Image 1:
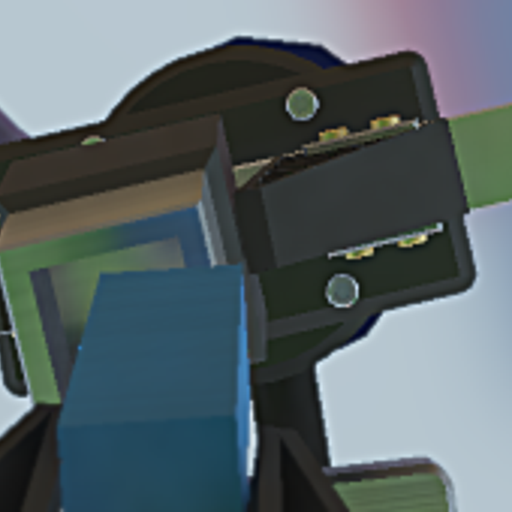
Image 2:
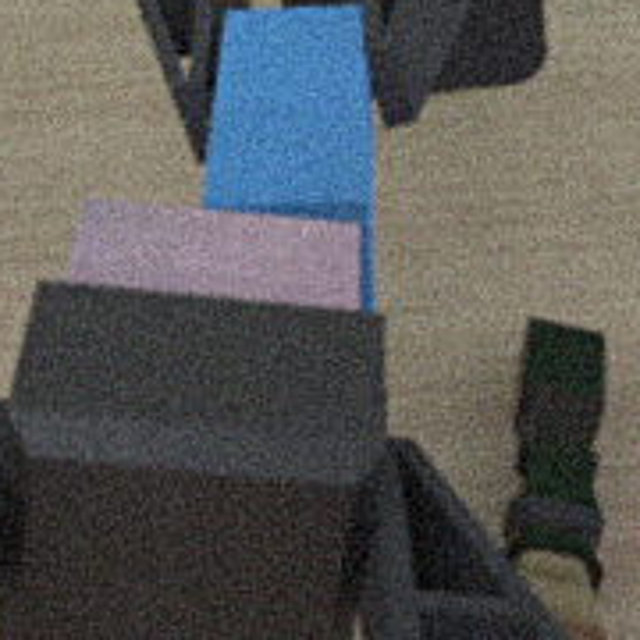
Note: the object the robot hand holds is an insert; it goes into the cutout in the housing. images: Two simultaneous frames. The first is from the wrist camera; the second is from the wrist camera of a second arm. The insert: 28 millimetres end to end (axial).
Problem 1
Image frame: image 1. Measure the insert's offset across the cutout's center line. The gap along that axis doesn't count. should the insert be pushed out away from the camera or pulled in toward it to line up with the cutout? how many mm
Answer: pushed out away from the camera, 2.6 mm

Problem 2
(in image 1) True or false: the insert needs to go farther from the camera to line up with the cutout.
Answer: True

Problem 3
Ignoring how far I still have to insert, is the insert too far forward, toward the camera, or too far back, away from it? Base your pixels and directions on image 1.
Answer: It's too far forward.

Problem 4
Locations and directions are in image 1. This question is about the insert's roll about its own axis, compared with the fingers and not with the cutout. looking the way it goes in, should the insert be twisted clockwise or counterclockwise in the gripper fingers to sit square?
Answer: clockwise

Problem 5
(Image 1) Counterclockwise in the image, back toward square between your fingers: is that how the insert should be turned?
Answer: No

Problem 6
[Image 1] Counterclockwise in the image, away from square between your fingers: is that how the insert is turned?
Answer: Yes

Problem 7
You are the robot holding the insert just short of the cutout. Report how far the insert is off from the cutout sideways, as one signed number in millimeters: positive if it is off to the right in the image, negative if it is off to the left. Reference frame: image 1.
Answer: +5.0 mm

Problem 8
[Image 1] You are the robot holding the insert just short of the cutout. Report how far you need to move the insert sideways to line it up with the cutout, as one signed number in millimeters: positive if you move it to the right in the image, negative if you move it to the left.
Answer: -5.0 mm

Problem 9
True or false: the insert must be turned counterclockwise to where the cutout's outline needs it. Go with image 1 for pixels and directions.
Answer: True

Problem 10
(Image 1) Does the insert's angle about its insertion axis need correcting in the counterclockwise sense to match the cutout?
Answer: Yes.
